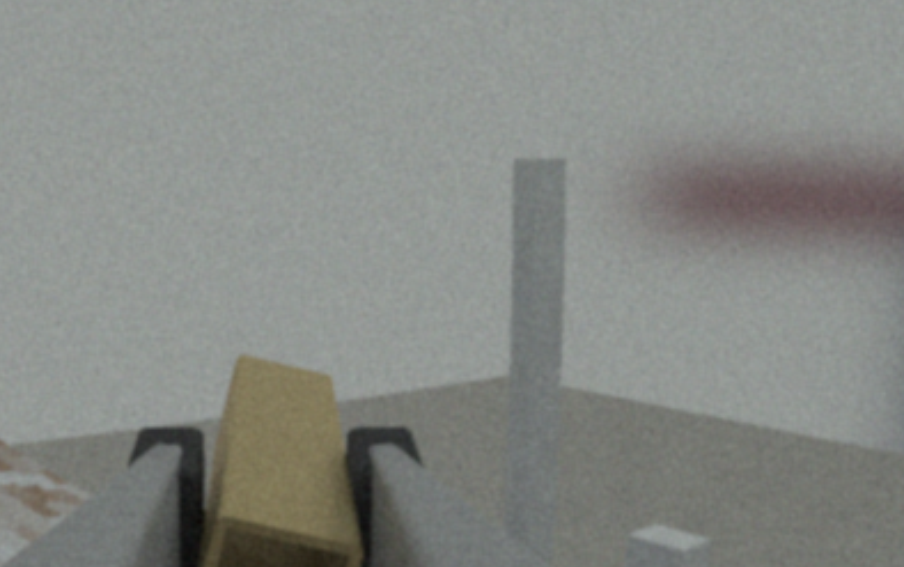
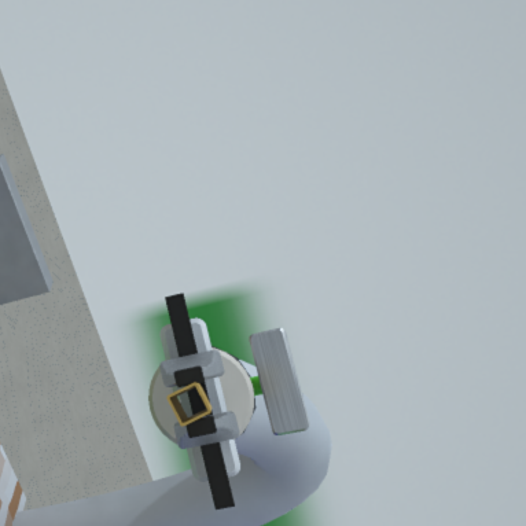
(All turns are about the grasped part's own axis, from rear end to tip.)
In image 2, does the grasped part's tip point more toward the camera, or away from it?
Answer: Toward

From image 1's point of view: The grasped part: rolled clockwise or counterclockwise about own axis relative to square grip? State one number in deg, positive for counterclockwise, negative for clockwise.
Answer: -13.9
